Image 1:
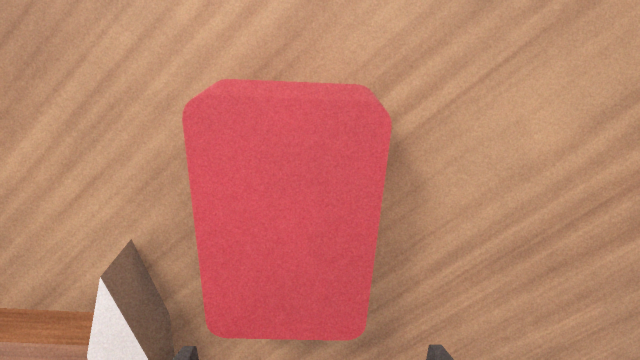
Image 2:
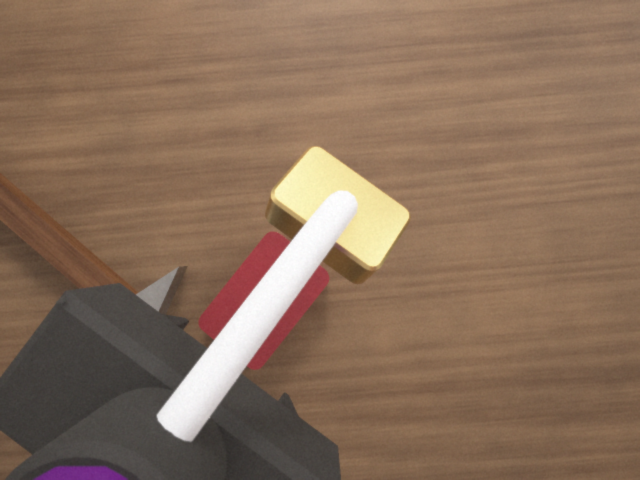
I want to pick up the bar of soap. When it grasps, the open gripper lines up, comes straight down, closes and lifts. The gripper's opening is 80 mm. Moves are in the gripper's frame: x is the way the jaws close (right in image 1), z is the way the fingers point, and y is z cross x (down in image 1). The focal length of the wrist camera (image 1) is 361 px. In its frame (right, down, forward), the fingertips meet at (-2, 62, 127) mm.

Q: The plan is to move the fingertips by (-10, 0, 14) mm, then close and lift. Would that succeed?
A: No
